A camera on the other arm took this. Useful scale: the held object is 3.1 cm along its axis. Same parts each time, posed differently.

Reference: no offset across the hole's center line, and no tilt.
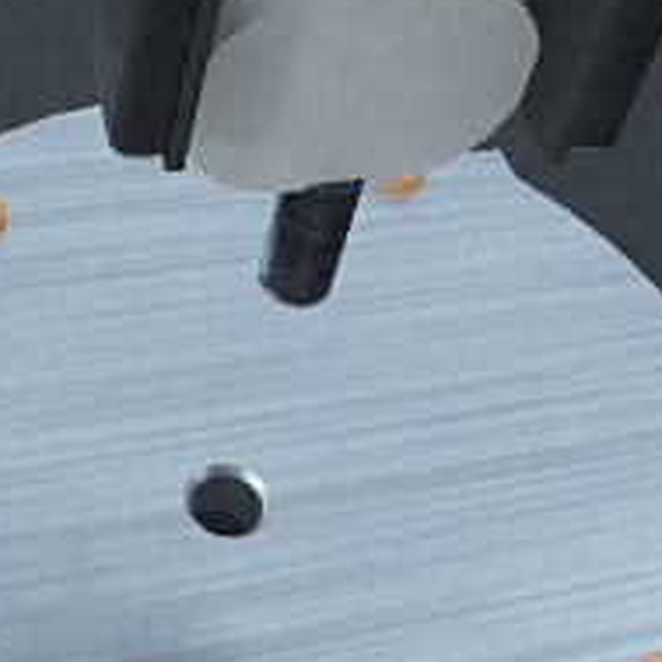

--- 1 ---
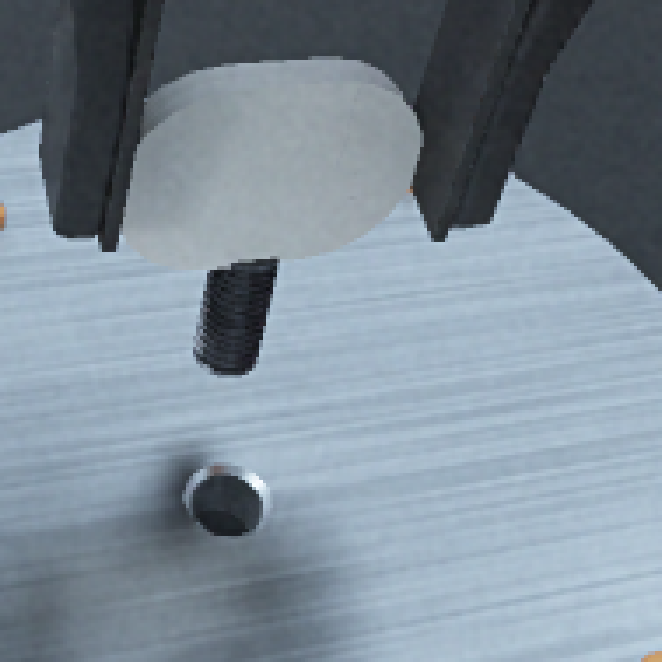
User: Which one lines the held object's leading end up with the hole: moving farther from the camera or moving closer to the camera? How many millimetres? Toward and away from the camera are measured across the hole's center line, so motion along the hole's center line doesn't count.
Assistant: Closer, 8.5 mm
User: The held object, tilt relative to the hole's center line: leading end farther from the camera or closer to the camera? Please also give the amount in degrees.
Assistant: Closer, 5.9°
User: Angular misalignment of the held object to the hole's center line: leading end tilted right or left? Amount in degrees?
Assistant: Right, 2.6°
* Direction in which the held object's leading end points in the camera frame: [-0.16, 0.80, 0.58]

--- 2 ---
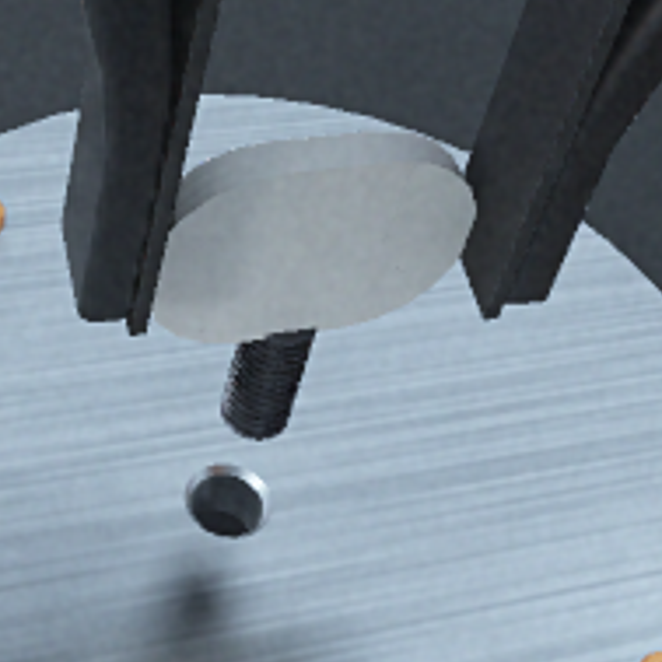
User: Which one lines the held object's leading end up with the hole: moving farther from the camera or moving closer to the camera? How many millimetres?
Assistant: Farther, 0.1 mm
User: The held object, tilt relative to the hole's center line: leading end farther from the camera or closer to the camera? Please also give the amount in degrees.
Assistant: 0.0°
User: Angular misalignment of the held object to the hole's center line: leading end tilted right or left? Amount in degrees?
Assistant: 0.0°
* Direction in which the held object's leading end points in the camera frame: [-0.19, 0.72, 0.66]

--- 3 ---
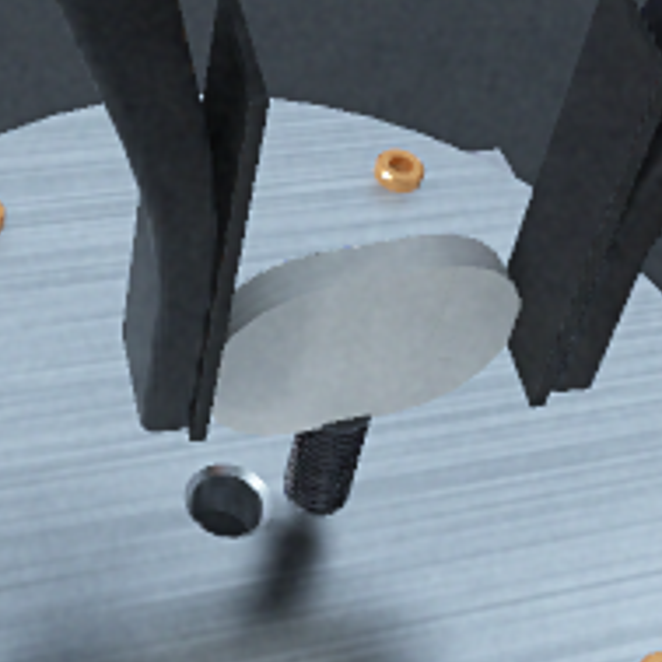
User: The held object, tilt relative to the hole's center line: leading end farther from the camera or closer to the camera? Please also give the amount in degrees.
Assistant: Farther, 3.1°
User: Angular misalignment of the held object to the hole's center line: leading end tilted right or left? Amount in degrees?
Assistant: Right, 2.5°
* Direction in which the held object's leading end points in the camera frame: [-0.13, 0.70, 0.70]

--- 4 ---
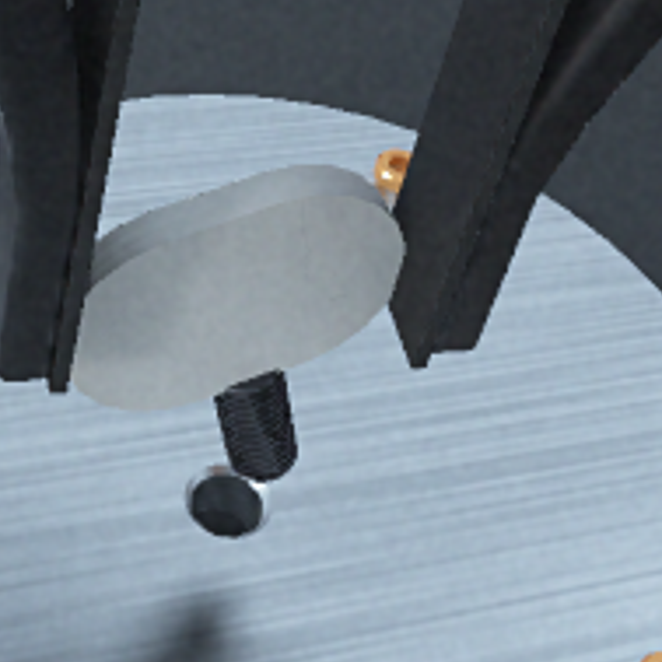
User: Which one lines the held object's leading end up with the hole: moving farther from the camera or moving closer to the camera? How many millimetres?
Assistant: Farther, 3.6 mm
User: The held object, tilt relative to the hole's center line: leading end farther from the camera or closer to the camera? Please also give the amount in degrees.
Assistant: Farther, 7.3°
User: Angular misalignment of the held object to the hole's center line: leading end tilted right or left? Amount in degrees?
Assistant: Right, 16.1°
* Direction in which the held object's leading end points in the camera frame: [0.11, 0.69, 0.71]

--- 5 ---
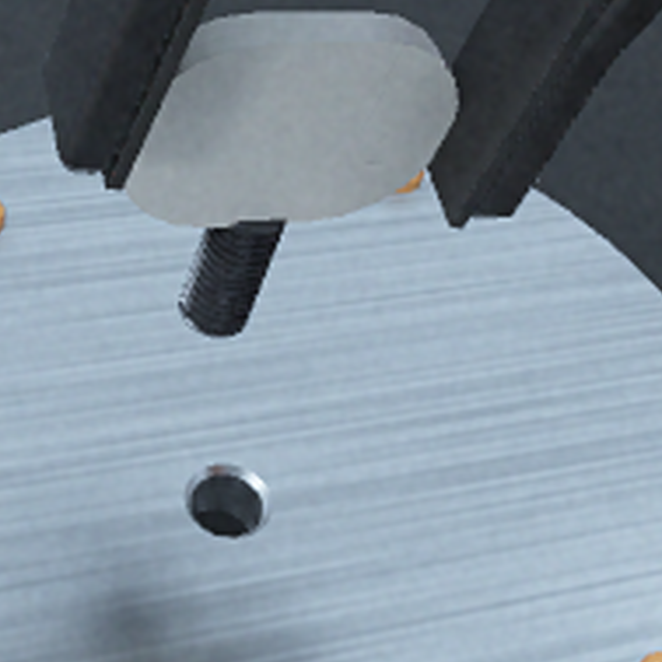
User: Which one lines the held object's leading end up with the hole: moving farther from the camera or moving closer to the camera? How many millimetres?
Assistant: Closer, 2.1 mm
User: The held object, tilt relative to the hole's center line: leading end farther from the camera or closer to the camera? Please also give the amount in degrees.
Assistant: Closer, 1.9°
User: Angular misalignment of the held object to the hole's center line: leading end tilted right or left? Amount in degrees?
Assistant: Left, 4.3°
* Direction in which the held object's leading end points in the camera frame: [-0.26, 0.72, 0.64]

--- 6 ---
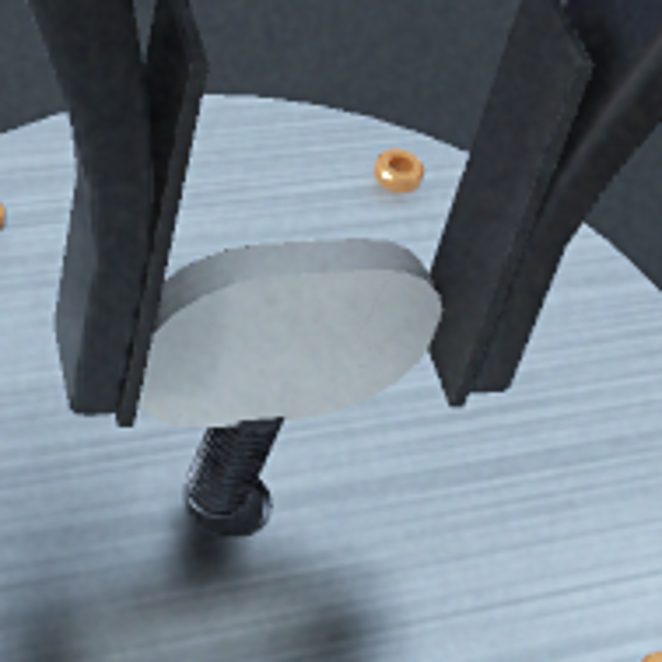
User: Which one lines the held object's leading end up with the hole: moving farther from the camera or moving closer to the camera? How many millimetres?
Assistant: Closer, 0.1 mm
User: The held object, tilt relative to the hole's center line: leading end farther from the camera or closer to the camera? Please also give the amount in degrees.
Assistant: Closer, 2.2°
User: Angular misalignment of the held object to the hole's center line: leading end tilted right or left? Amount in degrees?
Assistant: Left, 4.4°
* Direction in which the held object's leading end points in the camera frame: [-0.27, 0.72, 0.63]

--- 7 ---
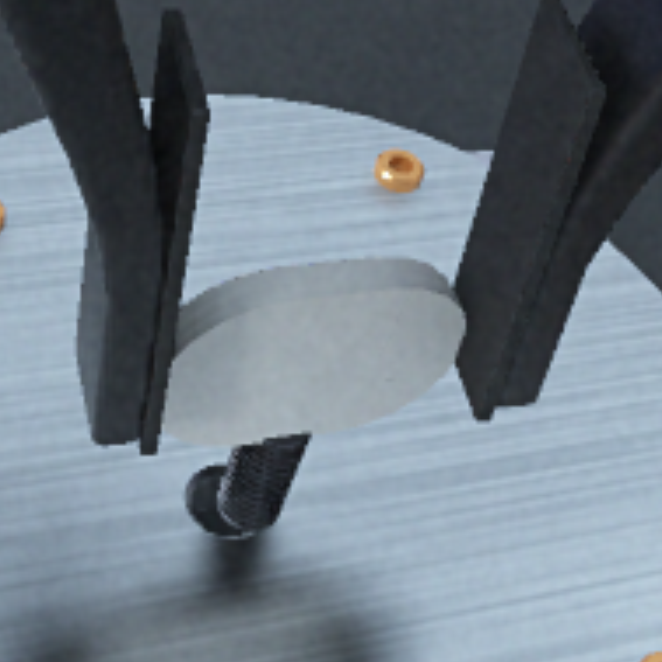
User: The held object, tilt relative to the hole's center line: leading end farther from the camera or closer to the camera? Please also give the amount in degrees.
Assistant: Farther, 0.6°
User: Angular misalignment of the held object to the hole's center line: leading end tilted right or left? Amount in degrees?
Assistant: Left, 2.3°
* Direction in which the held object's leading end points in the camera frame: [-0.22, 0.71, 0.67]
